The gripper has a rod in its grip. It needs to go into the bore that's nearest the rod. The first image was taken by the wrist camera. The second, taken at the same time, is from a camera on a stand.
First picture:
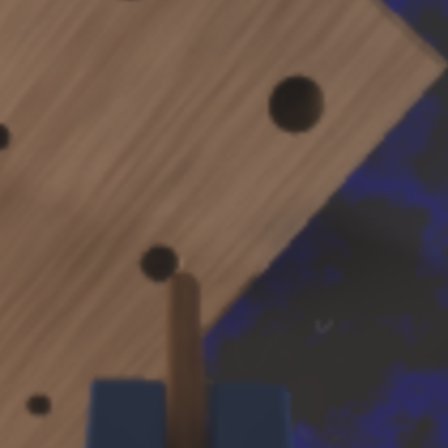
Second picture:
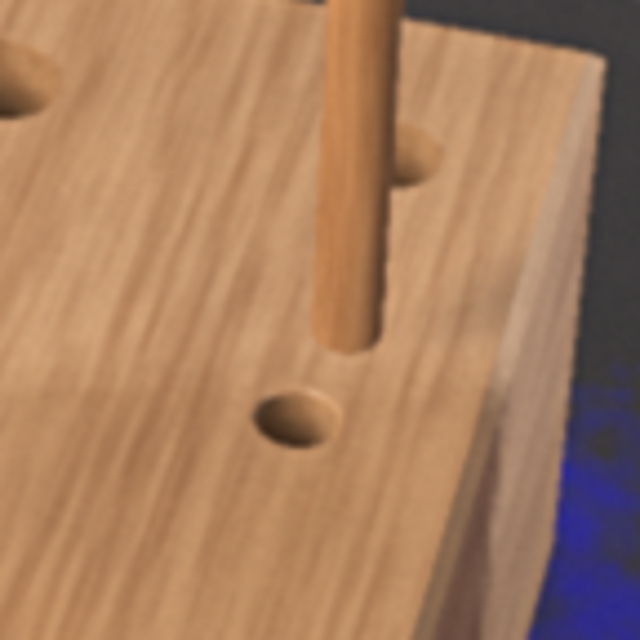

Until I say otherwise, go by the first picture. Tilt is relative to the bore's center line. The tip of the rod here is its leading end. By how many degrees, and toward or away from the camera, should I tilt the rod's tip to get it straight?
3 degrees, away from the camera.
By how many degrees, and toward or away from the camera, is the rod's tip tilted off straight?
3 degrees, toward the camera.
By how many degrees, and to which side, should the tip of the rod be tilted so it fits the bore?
3° to the left
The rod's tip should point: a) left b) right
a
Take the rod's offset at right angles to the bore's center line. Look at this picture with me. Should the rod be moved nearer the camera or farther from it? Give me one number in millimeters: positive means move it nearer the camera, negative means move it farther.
+1 mm
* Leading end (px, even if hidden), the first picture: (182, 286)
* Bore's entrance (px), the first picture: (160, 263)
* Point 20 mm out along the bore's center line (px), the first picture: (165, 310)
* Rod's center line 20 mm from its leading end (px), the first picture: (183, 343)
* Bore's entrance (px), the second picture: (297, 417)
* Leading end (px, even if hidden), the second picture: (346, 333)
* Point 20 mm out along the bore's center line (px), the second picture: (311, 211)
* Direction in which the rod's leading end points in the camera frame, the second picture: [0.00, 0.79, 0.61]
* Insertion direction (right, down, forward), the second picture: [-0.02, 0.83, 0.56]
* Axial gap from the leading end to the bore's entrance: 0.008 m
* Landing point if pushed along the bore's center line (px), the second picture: (340, 414)
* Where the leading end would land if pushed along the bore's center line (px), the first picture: (180, 268)
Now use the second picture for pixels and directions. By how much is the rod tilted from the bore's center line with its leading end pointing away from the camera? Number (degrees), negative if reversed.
4
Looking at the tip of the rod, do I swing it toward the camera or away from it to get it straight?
Toward
